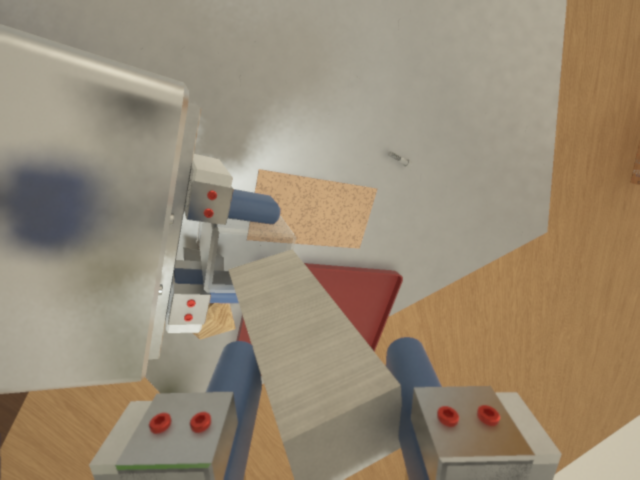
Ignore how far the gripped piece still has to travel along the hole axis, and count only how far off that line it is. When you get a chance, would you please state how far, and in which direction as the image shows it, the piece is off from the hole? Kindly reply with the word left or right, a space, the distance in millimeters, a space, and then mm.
right 4 mm

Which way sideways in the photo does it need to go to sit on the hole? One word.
left

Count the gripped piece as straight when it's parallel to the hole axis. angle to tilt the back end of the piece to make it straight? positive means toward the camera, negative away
-2°

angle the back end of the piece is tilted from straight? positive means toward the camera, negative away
+2°

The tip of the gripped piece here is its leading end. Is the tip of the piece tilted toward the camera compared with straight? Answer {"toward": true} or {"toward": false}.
{"toward": false}

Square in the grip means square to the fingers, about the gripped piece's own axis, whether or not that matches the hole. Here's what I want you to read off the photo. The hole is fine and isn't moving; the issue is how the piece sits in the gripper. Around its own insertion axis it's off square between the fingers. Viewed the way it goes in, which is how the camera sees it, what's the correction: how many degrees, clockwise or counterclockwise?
8 degrees clockwise

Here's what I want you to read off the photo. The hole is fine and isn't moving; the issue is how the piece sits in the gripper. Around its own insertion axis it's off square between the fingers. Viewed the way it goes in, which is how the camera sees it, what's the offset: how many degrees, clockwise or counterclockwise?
8 degrees counterclockwise

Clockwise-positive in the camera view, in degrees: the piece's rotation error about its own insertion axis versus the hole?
-23°

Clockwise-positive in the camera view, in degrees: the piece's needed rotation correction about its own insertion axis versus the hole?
23°

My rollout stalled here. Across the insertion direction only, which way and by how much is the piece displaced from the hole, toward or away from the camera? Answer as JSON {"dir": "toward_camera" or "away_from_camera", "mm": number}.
{"dir": "away_from_camera", "mm": 6}

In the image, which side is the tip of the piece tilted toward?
Left

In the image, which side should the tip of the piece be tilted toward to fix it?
Right
